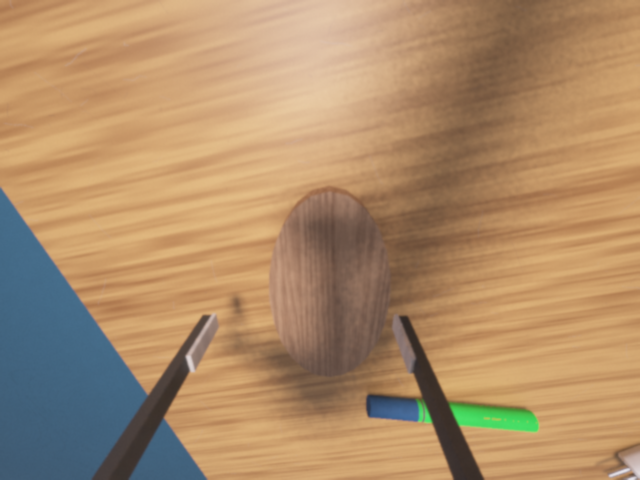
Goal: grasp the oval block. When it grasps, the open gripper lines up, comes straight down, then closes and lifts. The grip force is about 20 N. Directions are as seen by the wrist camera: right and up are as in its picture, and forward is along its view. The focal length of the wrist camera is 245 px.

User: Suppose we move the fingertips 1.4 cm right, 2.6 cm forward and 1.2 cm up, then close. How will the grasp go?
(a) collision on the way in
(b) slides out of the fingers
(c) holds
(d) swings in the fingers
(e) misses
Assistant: c
